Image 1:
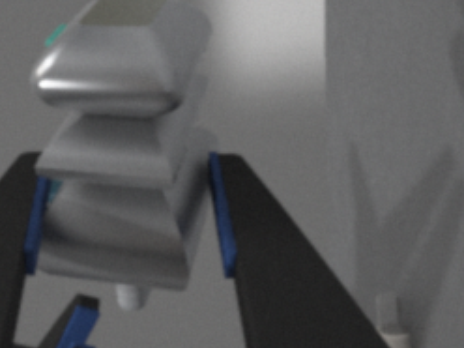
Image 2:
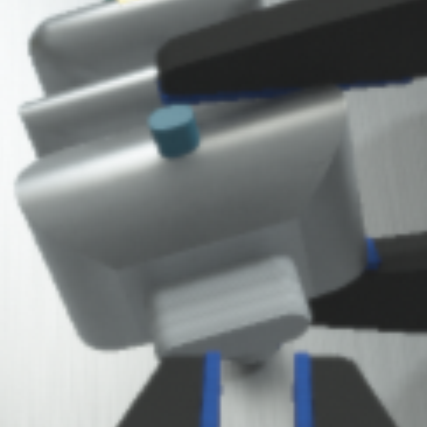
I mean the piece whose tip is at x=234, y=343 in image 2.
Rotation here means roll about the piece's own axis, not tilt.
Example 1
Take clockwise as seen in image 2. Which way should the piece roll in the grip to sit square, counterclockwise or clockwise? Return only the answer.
clockwise
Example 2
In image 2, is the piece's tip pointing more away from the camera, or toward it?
toward
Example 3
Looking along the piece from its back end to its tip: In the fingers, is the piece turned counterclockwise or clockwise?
clockwise
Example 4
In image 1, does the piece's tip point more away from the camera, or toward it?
away
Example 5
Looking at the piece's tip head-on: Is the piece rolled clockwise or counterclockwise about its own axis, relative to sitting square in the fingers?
counterclockwise
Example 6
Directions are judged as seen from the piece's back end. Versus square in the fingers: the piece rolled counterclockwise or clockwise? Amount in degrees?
clockwise, 13.9°
